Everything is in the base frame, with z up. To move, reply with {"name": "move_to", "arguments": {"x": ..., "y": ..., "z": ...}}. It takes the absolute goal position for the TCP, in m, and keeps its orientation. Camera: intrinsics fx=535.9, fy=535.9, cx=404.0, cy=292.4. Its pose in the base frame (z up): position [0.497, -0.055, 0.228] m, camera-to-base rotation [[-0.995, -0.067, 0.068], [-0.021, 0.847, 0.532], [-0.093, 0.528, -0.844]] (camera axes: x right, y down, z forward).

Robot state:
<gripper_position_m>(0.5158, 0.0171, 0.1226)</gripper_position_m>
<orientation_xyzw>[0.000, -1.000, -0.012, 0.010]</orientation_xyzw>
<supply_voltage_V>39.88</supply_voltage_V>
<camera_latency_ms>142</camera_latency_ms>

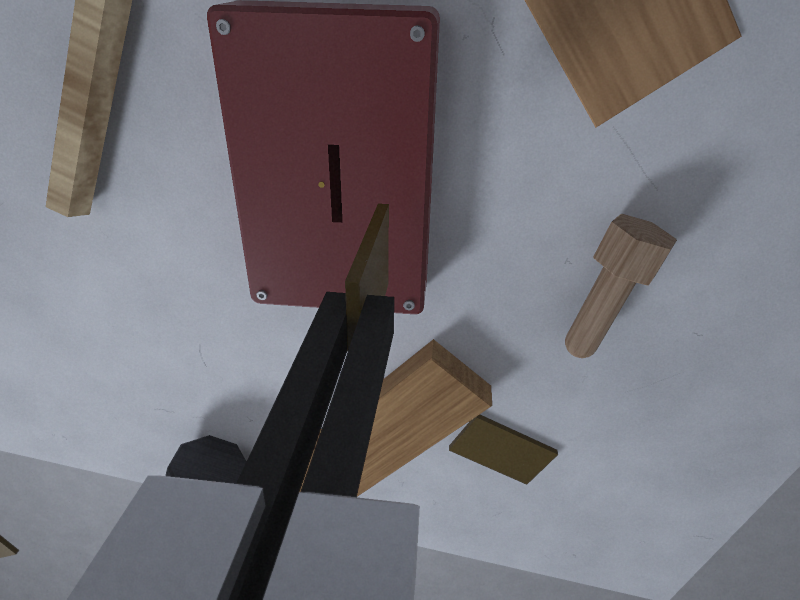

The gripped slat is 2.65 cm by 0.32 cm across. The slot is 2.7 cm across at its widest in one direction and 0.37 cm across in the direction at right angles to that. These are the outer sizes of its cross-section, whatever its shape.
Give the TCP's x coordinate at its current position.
0.5158 m

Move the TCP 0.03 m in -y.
{"name": "move_to", "arguments": {"x": 0.5158, "y": -0.0129, "z": 0.1226}}

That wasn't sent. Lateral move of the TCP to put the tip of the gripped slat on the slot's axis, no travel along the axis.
{"name": "move_to", "arguments": {"x": 0.5350, "y": 0.0086, "z": 0.1226}}
